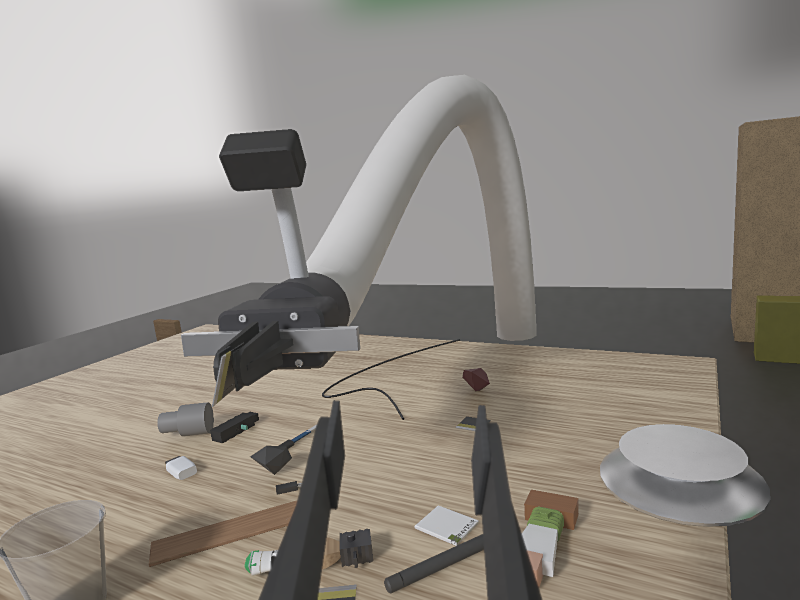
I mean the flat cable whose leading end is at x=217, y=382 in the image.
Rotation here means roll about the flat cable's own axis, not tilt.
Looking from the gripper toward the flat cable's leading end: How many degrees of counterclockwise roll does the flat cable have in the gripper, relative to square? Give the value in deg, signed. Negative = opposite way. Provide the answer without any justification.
18
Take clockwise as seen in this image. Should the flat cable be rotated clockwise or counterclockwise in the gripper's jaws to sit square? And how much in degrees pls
counterclockwise, 18°
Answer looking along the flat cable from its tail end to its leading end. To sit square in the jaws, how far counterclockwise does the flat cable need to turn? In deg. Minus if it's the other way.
-18
